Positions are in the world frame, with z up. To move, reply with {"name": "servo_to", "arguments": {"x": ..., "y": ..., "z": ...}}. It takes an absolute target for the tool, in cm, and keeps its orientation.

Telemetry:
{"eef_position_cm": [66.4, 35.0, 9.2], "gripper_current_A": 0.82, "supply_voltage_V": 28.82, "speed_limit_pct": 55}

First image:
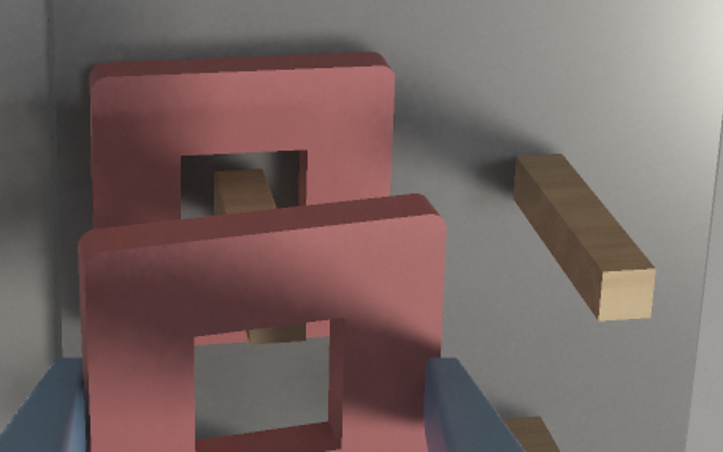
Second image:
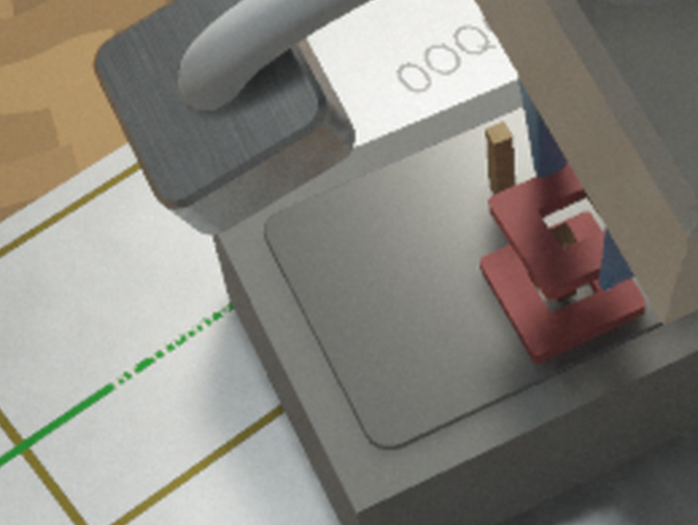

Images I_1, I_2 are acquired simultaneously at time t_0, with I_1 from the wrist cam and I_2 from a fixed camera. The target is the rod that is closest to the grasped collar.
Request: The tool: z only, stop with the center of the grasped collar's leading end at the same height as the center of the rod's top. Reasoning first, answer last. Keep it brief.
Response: Now at [66.4, 35.0, 9.2]
Move by [0.0, 0.0, -0.5]
x: 66.4 + 0.0 = 66.4
y: 35.0 + 0.0 = 35.0
z: 9.2 - 0.5 = 8.7
So: {"name": "servo_to", "arguments": {"x": 66.4, "y": 35.0, "z": 8.7}}
